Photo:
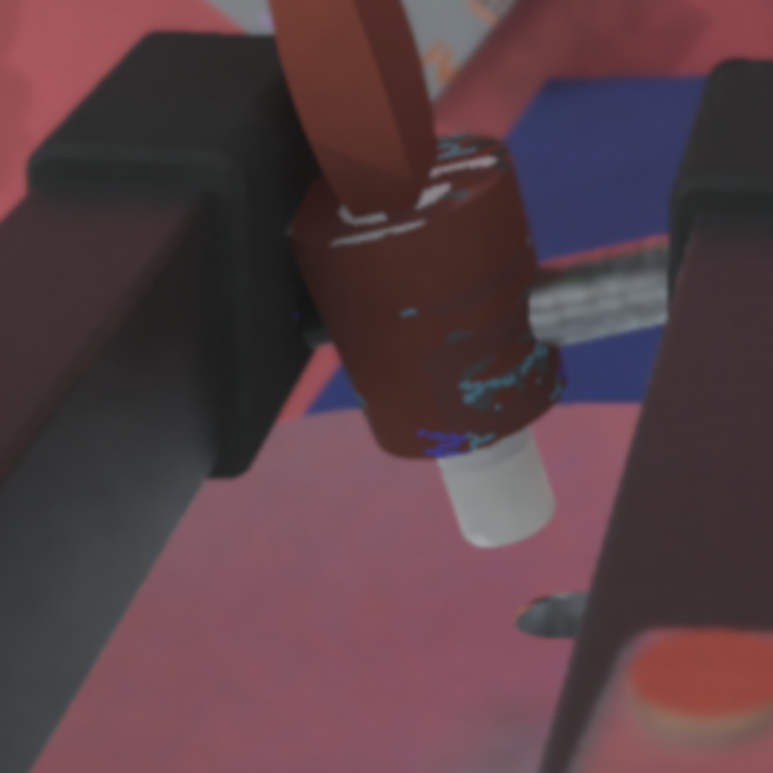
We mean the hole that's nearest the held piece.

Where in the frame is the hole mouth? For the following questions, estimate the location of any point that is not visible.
[569, 614]
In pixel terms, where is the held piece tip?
[510, 520]
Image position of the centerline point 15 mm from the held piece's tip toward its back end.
[417, 248]
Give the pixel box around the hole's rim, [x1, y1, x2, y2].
[516, 593, 622, 636]
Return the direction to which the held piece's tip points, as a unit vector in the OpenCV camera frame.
[0.22, 0.91, 0.36]
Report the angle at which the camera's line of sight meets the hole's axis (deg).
67
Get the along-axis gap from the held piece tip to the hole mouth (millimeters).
6
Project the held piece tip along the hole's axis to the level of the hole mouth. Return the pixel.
[516, 632]
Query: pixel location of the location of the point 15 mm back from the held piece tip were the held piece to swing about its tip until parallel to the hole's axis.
[493, 221]
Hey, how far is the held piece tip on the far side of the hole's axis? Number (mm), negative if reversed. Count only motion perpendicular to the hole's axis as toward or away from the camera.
-2
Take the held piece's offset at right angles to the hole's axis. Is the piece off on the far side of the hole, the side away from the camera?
No
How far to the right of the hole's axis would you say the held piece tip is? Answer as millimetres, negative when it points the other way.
-3
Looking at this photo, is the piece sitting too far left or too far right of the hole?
It's sitting too far left.
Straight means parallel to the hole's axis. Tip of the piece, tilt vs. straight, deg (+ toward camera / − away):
-8°
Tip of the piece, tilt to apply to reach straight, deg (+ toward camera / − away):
8°
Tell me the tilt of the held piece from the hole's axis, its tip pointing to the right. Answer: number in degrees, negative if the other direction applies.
13
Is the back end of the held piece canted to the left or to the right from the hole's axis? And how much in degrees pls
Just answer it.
13 degrees left
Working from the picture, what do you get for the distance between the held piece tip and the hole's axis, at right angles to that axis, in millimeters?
3
